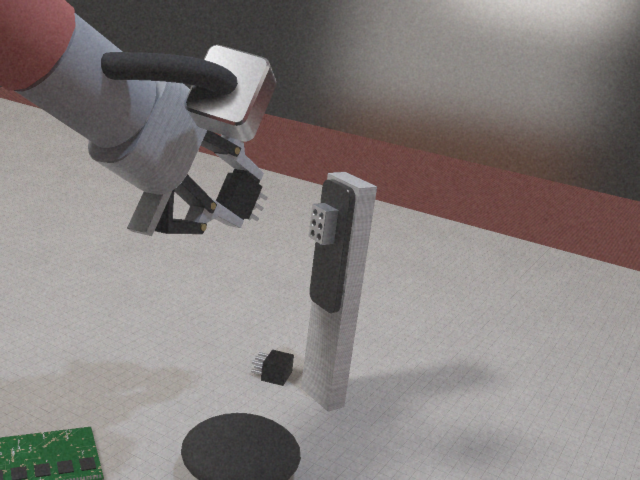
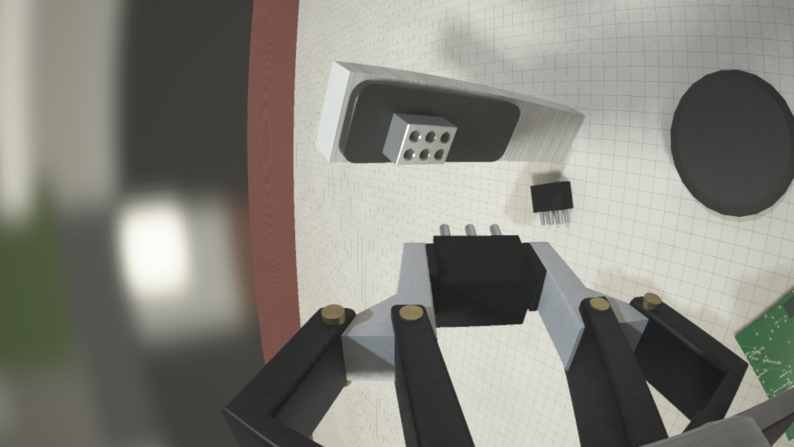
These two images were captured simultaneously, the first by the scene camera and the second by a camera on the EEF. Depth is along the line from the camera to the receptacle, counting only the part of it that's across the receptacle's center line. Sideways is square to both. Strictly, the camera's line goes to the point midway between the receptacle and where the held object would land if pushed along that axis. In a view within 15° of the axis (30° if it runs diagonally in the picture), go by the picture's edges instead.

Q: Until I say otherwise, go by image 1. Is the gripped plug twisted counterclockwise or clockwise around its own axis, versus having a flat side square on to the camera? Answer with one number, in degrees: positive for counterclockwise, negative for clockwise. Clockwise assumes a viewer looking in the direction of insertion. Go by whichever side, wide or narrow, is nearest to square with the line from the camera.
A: 17
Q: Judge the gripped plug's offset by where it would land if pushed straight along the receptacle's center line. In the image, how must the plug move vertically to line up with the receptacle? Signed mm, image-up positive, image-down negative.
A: -15.7 mm
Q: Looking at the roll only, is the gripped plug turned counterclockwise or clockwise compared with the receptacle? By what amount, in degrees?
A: Counterclockwise, 16°
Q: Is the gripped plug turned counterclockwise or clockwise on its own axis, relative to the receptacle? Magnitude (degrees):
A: Counterclockwise, 16°
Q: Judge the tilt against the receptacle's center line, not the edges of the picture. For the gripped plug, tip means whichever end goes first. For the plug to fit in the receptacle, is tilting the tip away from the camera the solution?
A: No
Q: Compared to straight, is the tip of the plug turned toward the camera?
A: No
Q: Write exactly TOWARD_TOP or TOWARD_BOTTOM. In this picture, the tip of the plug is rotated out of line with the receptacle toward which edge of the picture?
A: TOWARD_BOTTOM
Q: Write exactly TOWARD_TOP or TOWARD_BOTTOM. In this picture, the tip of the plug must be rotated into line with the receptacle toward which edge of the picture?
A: TOWARD_TOP
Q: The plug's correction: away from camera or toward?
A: Toward the camera.
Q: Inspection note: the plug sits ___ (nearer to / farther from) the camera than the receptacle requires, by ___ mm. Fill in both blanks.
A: Farther from, 4.0 mm
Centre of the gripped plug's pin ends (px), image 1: (258, 208)
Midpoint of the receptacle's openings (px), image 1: (316, 224)
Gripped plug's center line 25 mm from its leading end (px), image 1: (233, 192)
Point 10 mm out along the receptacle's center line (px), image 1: (305, 225)
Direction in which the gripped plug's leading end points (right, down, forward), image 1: [0.62, 0.41, 0.67]
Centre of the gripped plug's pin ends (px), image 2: (468, 238)
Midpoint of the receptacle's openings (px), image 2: (428, 145)
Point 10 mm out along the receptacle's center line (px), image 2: (442, 157)
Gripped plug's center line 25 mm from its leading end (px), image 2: (481, 293)
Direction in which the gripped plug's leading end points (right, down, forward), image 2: [0.00, -0.56, 0.83]
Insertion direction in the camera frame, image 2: [-0.52, -0.59, 0.62]
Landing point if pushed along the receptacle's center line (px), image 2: (395, 167)
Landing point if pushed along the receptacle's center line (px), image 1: (311, 203)
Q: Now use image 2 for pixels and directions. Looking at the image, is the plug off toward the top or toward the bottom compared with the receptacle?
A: It's off toward the bottom of the image.
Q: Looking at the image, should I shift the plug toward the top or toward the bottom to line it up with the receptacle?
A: Shift it toward the top of the image.
